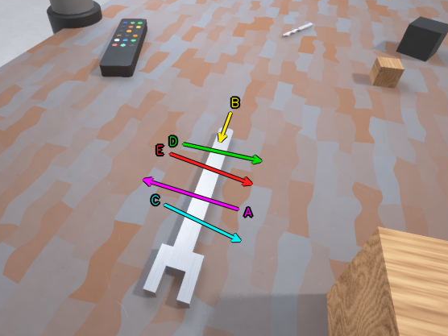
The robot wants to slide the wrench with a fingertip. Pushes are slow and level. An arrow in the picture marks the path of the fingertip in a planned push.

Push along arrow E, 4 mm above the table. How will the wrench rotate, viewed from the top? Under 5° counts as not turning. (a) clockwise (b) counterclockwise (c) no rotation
a
